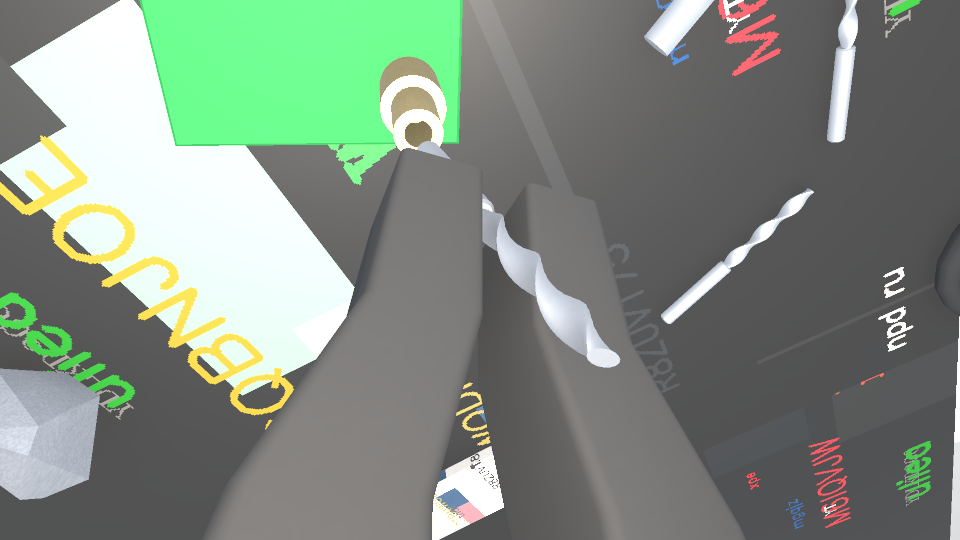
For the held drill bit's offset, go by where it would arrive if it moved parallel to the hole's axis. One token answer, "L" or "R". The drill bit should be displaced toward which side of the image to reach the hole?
L
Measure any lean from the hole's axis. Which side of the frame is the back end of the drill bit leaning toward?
Right
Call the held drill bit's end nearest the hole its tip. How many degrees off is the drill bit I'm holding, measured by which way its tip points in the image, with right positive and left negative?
-12°
